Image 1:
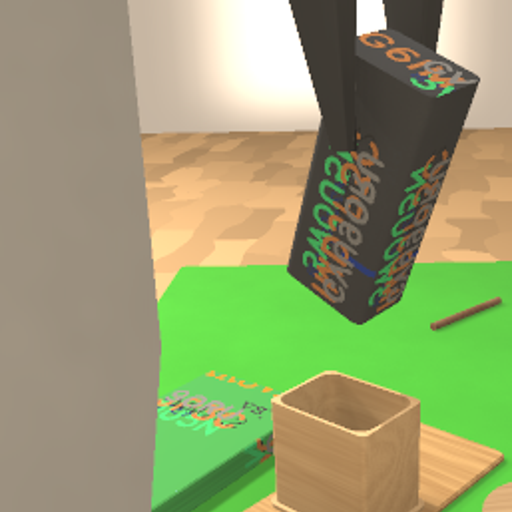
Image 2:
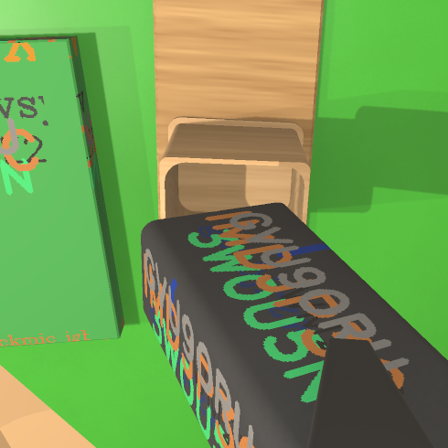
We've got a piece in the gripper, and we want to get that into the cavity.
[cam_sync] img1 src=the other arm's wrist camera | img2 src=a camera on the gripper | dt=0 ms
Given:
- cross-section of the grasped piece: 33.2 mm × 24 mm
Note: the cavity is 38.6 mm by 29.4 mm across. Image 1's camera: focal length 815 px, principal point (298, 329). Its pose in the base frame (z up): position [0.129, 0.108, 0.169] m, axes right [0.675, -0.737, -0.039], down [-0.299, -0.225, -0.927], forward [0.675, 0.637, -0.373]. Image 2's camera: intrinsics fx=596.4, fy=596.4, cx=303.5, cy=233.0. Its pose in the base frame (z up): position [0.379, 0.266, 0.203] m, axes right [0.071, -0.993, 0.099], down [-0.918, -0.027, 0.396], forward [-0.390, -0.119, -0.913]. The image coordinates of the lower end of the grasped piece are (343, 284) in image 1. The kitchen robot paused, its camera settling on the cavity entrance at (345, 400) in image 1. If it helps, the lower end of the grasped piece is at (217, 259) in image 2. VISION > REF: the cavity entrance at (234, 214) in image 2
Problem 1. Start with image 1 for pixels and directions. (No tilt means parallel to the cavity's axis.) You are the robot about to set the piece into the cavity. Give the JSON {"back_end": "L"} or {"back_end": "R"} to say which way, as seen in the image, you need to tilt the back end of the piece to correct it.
{"back_end": "L"}
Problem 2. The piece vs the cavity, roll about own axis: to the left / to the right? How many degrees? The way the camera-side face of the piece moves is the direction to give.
0°
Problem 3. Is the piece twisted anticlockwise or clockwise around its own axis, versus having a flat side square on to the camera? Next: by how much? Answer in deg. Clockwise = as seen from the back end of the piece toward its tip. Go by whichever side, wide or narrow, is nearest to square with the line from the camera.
clockwise, 31°
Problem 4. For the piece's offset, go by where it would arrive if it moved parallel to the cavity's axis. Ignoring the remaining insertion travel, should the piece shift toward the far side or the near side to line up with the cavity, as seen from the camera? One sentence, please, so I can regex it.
It should shift toward the near side.
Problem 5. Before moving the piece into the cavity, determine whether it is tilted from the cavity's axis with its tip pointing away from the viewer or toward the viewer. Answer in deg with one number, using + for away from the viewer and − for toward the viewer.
+20
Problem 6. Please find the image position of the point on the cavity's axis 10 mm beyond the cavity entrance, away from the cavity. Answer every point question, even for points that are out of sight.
(344, 373)
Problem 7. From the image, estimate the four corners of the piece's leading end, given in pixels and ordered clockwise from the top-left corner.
(282, 269), (331, 245), (404, 298), (357, 327)
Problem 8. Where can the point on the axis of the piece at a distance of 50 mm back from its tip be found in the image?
(383, 150)
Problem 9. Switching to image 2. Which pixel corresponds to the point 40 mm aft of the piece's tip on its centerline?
(304, 377)
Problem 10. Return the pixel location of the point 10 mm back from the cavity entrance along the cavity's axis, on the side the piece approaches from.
(234, 228)
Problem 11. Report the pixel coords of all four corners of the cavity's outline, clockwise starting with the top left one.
(164, 161), (305, 167), (298, 262), (166, 259)
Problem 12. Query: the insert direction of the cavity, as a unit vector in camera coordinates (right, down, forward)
[-0.10, -0.40, 0.91]
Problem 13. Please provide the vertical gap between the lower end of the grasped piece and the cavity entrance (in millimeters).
39 mm
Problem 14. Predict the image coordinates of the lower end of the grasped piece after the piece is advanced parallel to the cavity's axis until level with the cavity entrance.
(222, 197)
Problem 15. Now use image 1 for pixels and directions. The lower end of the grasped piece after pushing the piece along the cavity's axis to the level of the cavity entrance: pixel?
(345, 392)
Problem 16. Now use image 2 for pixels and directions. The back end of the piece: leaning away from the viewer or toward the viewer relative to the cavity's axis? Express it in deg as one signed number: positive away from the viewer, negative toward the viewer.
+6
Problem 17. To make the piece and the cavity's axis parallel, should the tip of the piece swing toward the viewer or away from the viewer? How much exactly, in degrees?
away, 6°
